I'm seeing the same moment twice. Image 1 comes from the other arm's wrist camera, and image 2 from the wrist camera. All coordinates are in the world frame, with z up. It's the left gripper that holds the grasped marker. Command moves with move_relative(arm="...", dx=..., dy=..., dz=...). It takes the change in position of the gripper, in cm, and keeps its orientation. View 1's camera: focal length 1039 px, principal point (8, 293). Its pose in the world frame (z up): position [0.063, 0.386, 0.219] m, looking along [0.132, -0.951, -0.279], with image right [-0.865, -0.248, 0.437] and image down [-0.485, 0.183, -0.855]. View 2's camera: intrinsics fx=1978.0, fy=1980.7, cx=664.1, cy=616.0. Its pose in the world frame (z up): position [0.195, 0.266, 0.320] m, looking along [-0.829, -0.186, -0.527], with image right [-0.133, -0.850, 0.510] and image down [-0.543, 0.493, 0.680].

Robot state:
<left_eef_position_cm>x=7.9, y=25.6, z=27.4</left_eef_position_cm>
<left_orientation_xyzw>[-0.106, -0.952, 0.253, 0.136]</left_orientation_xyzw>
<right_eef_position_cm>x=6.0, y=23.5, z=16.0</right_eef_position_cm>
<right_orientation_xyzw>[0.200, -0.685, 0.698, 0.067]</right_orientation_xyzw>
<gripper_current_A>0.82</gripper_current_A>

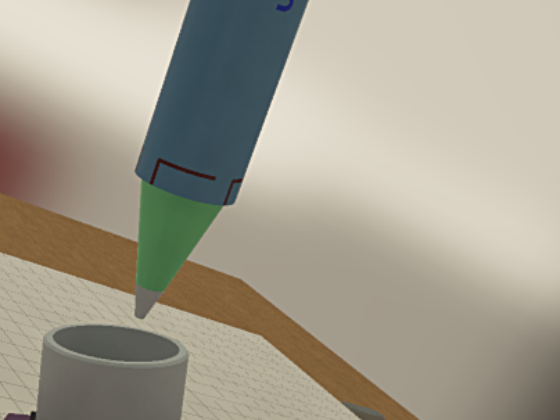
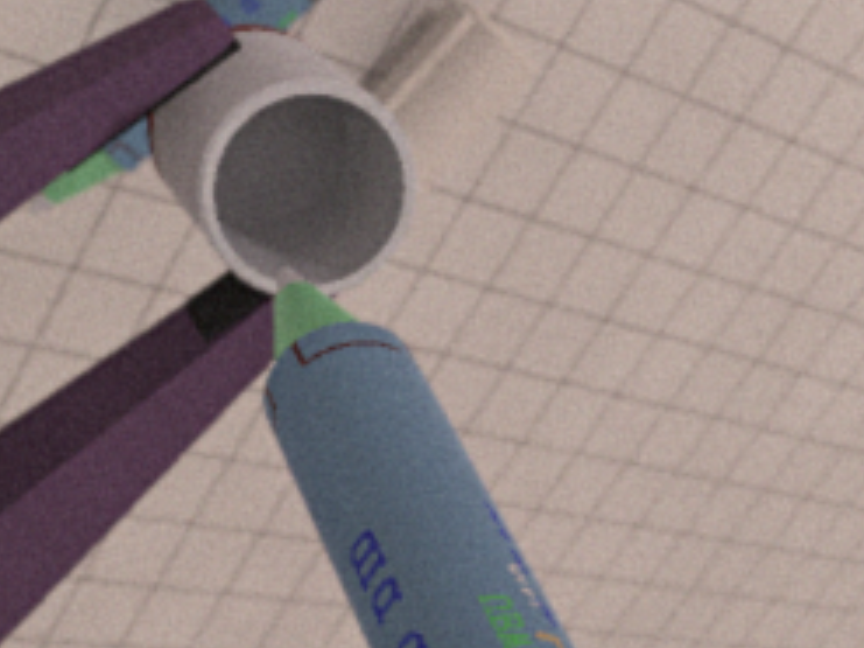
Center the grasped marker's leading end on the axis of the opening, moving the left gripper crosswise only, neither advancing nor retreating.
move_relative(arm="left", dx=0.3, dy=-0.6, dz=-0.1)
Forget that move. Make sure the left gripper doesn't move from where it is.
move_relative(arm="left", dx=0.0, dy=0.0, dz=0.0)
